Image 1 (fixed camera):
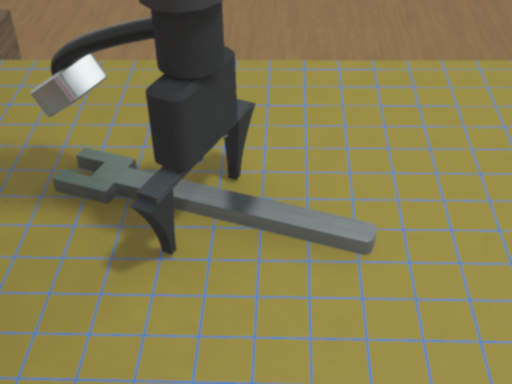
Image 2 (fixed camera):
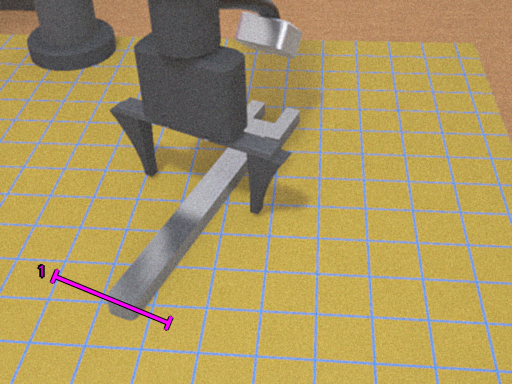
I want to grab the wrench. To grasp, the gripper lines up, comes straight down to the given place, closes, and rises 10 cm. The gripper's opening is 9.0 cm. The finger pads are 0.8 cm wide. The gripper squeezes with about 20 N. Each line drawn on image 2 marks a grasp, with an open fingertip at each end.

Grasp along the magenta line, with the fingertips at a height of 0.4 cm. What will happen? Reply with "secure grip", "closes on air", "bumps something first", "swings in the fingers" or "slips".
swings in the fingers
